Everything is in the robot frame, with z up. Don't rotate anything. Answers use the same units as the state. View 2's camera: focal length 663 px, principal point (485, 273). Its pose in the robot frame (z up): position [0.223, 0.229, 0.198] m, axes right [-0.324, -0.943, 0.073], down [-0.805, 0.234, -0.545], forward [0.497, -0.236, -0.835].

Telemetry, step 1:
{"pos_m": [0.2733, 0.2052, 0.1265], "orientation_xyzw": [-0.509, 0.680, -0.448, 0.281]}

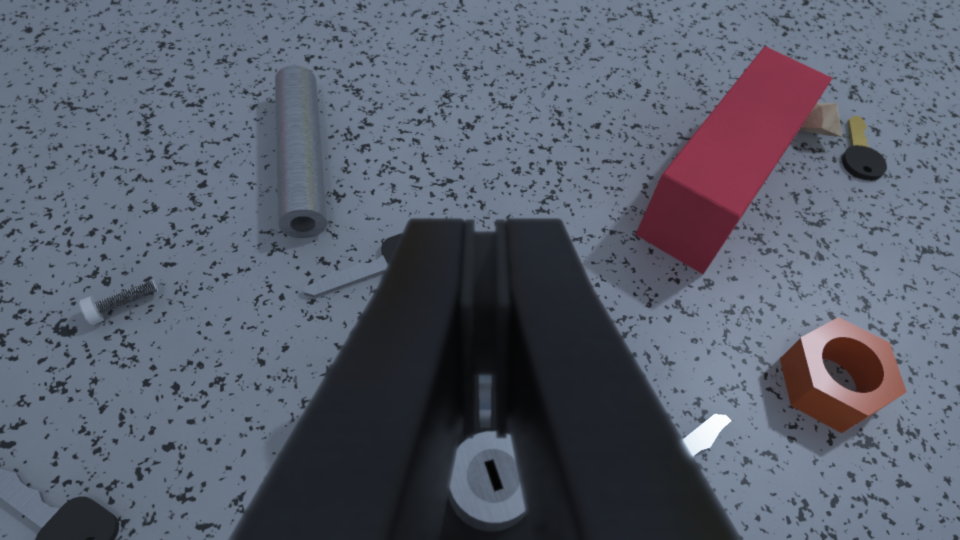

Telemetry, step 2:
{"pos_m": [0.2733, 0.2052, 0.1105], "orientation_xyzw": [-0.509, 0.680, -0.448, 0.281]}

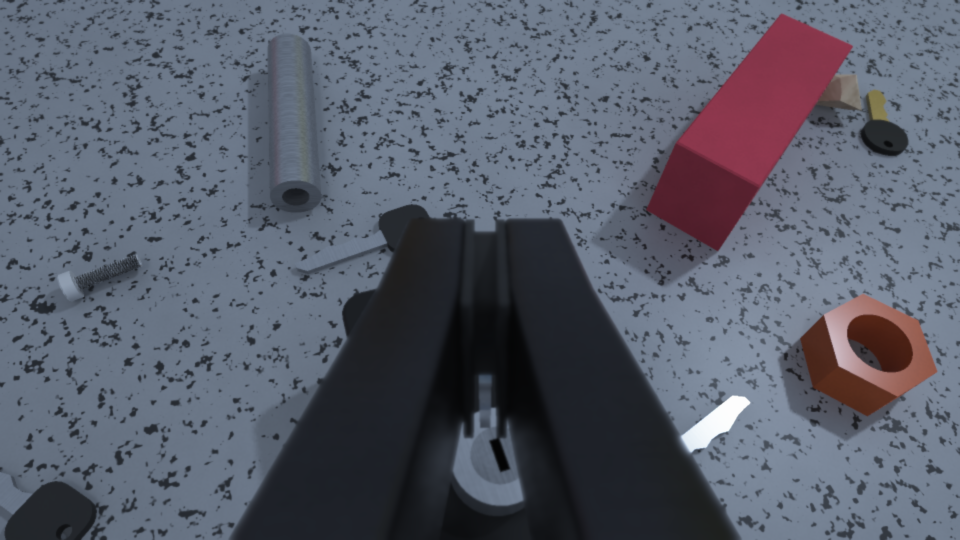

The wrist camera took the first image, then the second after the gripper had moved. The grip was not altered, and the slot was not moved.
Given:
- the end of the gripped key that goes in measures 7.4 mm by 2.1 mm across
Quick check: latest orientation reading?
[-0.509, 0.680, -0.448, 0.281]
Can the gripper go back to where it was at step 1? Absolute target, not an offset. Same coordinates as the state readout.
[0.2733, 0.2052, 0.1265]
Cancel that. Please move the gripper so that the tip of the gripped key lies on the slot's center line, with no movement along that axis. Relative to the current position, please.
[-0.0010, -0.0049, 0.0000]
